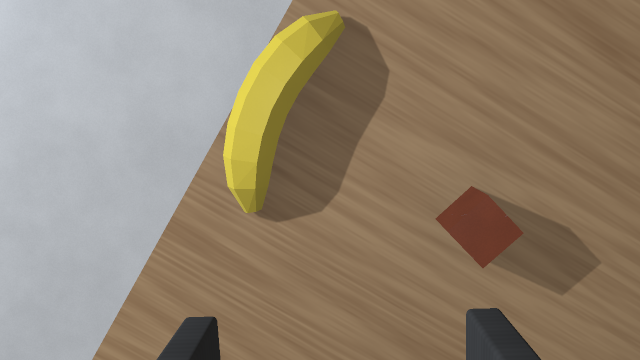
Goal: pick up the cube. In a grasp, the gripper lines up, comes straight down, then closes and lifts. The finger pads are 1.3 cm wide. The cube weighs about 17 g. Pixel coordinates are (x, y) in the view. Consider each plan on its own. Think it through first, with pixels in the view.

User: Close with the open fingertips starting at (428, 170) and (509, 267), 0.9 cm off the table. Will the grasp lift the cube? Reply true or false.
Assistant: Way in: clear.
The fingers overlap it by 1.8 cm from their tips.
Width at the pads: 2.6 cm
Once gripped, the pads press on it head-on.
Weight: about 17 g
Center of mass: (476, 225), 0.0 cm horizontally from the middle of where it's gripped
The pads can hold that.
Answer: true

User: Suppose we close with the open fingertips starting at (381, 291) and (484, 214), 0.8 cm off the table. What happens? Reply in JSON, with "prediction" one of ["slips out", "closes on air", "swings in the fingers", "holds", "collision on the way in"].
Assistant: Way in: a finger hits the cube at (489, 210).
Answer: {"prediction": "collision on the way in"}

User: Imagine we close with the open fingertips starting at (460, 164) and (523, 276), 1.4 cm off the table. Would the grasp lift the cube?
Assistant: Way in: clear.
The fingers overlap it by 1.2 cm from their tips.
Width at the pads: 2.8 cm
Once gripped, the pads press on it about 5° from head-on.
Weight: about 17 g
Center of mass: (476, 225), 0.9 cm horizontally from the middle of where it's gripped
The pads can hold that.
Answer: Yes

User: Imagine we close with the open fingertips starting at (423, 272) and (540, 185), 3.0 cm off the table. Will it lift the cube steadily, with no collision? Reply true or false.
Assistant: Way in: clear.
Between the pads: nothing. They close 0.3 cm short of it.
Answer: false

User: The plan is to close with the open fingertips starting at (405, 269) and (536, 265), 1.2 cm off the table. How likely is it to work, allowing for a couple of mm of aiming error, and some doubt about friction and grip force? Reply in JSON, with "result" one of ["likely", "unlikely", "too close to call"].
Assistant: Way in: clear.
The fingers overlap it by 1.5 cm from their tips.
They meet a corner or a slope.
That's too steep for friction to hold.
Answer: {"result": "unlikely"}

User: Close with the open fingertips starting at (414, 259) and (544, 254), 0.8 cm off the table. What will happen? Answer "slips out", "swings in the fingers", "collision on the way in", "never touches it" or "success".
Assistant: Way in: clear.
The fingers overlap it by 1.9 cm from their tips.
They meet a corner or a slope.
That's too steep for friction to hold.
Answer: slips out

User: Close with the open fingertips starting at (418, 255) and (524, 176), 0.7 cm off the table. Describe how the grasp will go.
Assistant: Way in: clear.
The fingers overlap it by 2.0 cm from their tips.
Width at the pads: 2.7 cm
Once gripped, the pads press on it head-on.
Weight: about 17 g
Center of mass: (476, 225), 0.4 cm horizontally from the middle of where it's gripped
The pads can hold that.
Answer: It's held firmly, and lifts cleanly.
